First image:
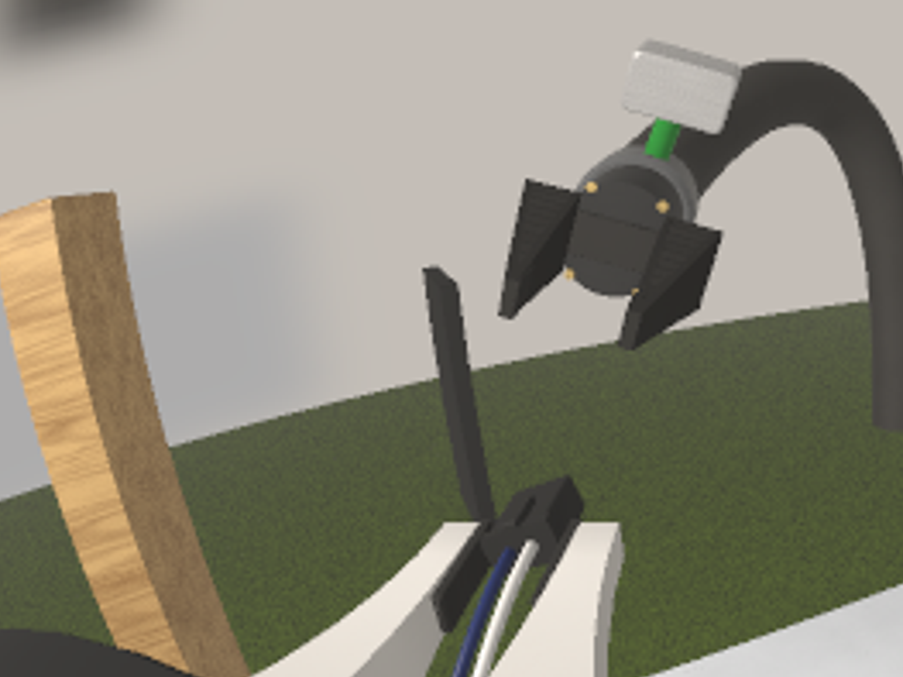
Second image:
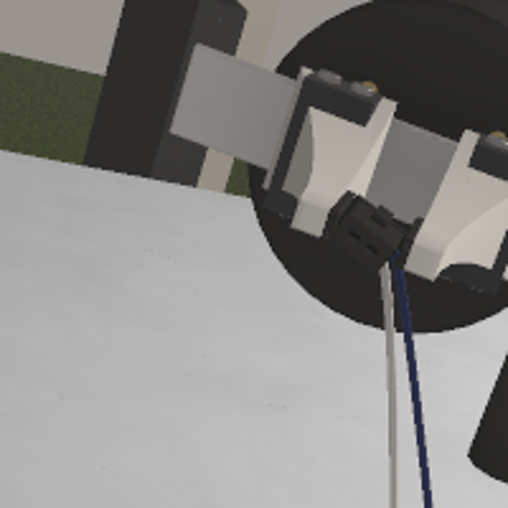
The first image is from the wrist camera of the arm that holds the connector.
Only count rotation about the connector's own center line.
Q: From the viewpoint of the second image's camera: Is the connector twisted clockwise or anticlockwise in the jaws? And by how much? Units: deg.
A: Clockwise, 18°
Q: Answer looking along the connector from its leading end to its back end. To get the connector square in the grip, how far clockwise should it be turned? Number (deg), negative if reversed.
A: -18
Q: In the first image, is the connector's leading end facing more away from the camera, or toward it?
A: Away
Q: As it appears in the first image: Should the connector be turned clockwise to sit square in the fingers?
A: Yes
